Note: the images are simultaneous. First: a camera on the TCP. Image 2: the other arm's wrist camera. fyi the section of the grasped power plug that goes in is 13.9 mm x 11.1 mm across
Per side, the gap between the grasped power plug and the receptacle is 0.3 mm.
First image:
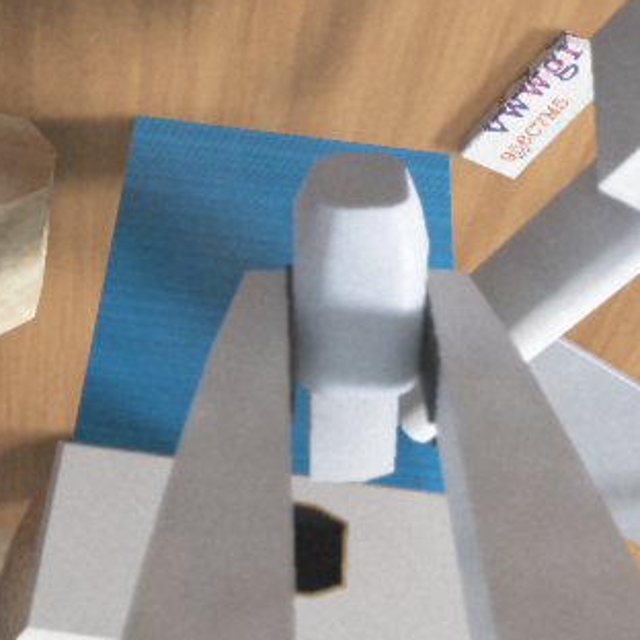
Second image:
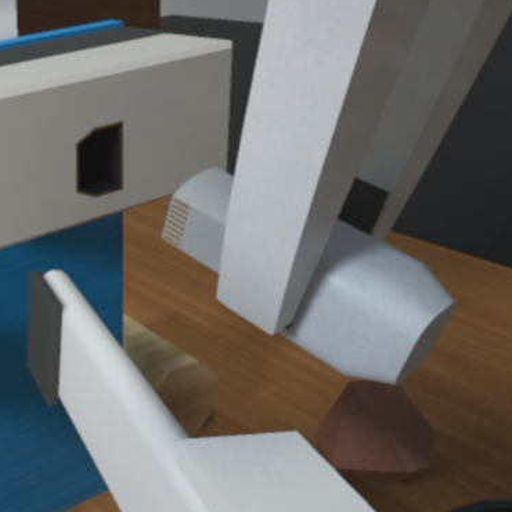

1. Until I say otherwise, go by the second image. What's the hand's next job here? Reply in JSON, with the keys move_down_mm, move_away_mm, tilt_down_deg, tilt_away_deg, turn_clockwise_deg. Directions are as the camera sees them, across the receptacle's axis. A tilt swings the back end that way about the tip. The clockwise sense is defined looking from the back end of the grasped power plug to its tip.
{"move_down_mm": -2.9, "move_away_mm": 1.3, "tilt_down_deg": -11, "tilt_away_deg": -14, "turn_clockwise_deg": 3}

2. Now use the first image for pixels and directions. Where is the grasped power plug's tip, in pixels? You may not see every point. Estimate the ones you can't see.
(349, 448)

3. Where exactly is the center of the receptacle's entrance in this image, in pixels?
(304, 548)

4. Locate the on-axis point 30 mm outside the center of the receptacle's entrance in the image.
(335, 440)

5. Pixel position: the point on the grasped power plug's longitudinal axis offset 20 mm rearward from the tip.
(354, 329)

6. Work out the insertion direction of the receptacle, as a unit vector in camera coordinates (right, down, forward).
[-0.05, 0.66, 0.75]

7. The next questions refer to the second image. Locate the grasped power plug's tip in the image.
(185, 206)

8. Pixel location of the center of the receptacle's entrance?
(99, 161)

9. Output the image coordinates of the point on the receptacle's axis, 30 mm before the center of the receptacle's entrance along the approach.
(215, 199)

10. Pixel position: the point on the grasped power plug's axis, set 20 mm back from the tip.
(286, 264)

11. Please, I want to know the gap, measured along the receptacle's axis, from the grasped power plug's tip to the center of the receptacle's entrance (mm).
25.6

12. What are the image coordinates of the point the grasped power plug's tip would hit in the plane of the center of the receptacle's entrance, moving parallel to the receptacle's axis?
(90, 173)

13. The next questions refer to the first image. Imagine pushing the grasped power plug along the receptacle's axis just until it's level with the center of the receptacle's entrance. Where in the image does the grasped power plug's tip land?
(321, 539)

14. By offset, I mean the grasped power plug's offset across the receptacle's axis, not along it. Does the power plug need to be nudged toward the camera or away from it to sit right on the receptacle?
Toward it

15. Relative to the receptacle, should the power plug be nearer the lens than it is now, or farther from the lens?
Nearer
